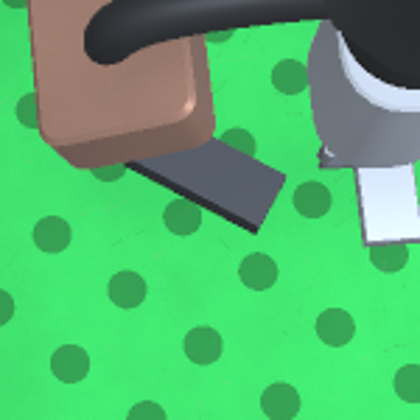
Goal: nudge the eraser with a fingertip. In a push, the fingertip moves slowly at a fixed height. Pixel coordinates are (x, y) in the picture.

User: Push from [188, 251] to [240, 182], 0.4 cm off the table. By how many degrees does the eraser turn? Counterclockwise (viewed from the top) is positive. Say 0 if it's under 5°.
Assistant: 33
